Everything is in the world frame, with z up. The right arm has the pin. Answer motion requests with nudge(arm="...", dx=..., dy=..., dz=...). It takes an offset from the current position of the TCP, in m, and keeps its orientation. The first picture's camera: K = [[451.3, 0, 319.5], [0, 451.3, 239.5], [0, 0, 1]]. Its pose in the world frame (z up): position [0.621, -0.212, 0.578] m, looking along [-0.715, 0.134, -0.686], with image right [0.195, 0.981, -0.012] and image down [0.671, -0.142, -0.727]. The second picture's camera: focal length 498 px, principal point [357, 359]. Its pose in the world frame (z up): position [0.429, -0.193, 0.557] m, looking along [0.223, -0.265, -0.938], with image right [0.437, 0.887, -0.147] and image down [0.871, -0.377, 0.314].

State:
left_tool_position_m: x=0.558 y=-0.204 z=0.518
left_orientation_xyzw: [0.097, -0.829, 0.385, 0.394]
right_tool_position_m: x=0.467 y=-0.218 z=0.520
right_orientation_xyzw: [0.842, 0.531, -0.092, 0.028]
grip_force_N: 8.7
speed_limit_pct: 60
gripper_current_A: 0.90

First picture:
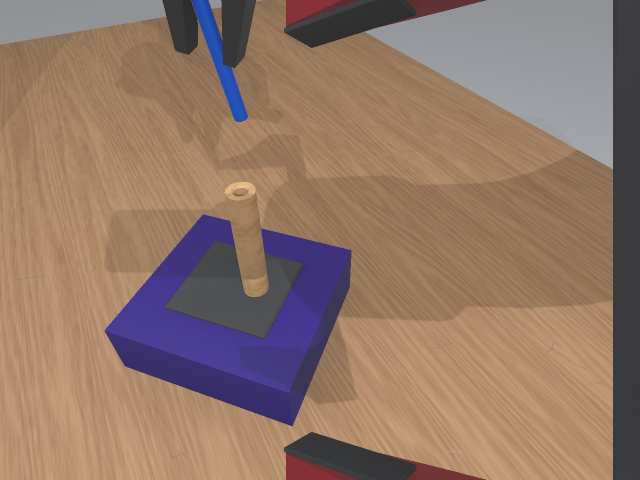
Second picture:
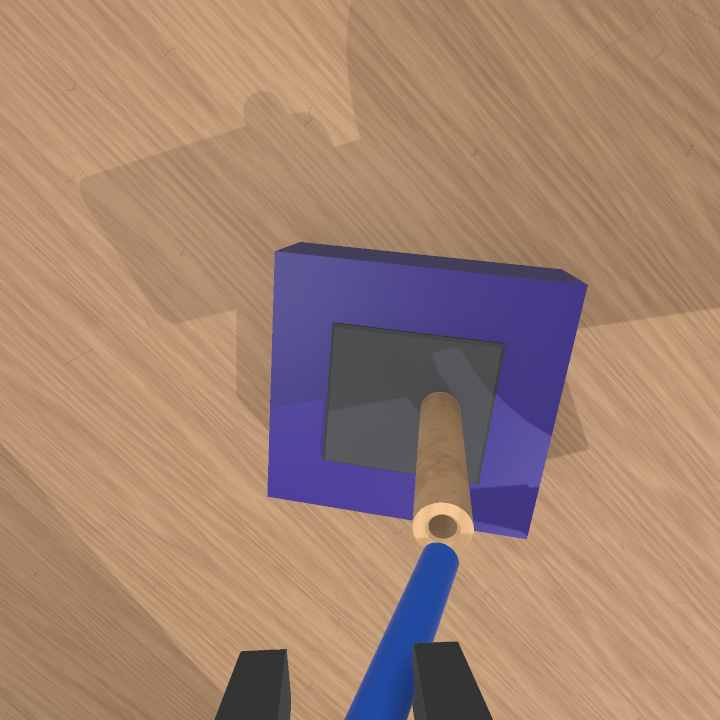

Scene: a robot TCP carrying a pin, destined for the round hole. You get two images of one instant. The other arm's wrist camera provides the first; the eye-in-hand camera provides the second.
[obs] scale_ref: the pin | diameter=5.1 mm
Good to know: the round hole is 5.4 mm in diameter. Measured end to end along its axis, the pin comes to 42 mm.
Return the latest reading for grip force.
8.7 N

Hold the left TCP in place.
nudge(arm="left", dx=0.000, dy=0.000, dz=0.000)

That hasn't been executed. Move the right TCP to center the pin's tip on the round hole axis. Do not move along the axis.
nudge(arm="right", dx=0.011, dy=-0.004, dz=0.000)
